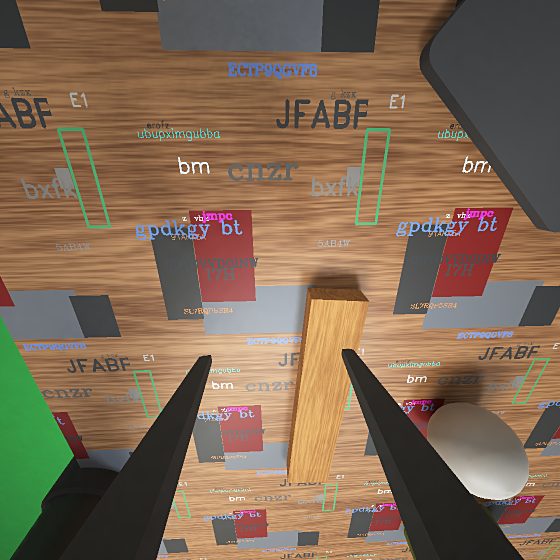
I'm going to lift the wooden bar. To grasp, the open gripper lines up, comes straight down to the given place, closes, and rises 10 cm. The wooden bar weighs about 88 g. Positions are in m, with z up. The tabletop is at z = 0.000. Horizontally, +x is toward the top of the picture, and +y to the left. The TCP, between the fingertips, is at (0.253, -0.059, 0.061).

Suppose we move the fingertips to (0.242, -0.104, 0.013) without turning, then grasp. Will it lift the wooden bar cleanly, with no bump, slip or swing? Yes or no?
Yes

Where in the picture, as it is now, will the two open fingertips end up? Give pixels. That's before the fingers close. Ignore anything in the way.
(291, 321) and (383, 317)

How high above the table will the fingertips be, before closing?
0.013 m
